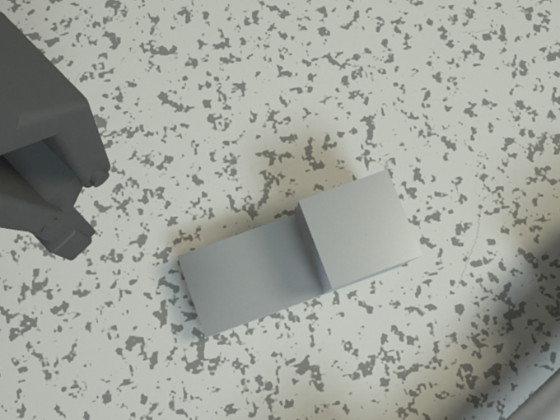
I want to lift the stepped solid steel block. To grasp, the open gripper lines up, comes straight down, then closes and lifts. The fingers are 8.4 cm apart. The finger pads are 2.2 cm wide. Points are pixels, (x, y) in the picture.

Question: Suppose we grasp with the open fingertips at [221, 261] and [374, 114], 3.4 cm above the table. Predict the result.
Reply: It slips out as the fingers close.
